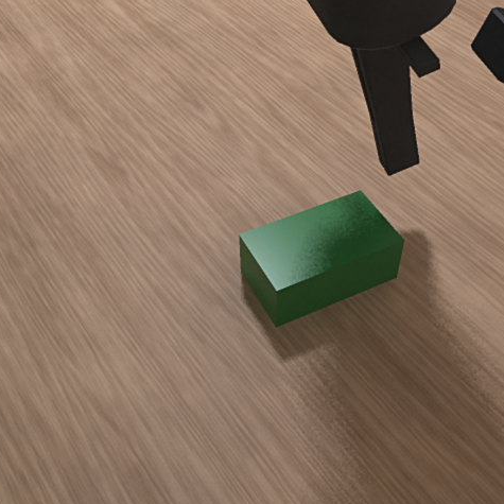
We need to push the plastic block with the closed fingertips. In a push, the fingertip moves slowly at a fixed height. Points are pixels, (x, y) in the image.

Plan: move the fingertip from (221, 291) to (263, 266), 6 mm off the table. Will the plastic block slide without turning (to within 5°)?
No
